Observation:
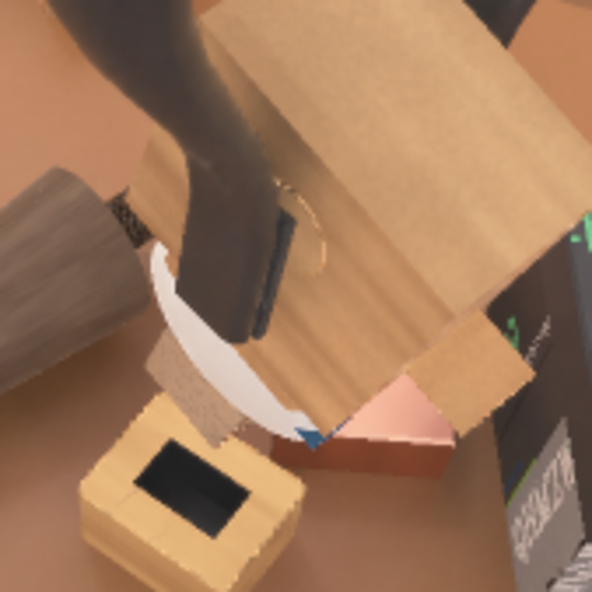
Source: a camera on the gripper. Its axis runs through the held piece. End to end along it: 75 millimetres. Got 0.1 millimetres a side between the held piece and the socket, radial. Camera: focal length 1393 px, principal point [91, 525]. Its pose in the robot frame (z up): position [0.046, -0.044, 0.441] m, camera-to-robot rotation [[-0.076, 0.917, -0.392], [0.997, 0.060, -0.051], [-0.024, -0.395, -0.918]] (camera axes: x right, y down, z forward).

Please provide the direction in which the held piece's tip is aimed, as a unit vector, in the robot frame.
[-0.14, -0.20, -0.97]
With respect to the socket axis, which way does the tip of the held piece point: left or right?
left
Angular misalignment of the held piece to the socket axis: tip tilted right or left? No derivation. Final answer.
left
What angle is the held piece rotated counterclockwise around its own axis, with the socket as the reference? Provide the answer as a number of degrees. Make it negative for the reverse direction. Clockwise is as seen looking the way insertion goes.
-11
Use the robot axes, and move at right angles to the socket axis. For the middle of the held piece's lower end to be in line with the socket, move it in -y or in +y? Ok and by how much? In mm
0 mm
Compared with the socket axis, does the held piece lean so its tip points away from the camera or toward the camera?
away
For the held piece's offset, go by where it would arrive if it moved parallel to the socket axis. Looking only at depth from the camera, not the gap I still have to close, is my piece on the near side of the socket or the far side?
It's on the far side.
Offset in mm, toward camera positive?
-2 mm
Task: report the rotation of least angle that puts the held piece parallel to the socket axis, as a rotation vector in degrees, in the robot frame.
[11, -8, 0]
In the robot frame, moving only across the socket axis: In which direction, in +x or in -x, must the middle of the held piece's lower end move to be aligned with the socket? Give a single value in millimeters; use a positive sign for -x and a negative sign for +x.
-2
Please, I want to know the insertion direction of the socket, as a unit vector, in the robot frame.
[0.00, 0.00, -1.00]
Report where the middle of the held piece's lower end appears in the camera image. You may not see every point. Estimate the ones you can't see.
[203, 390]
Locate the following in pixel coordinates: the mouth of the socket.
[192, 487]
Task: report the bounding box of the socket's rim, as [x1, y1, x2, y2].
[134, 438, 250, 538]
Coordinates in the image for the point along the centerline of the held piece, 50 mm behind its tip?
[319, 230]
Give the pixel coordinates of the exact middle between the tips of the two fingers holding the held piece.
[308, 248]
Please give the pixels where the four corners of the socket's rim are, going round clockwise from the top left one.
[170, 438], [250, 492], [213, 538], [134, 482]
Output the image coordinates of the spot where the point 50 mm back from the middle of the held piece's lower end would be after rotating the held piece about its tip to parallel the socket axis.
[227, 159]
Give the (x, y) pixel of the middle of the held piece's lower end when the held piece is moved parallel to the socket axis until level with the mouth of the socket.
[194, 474]
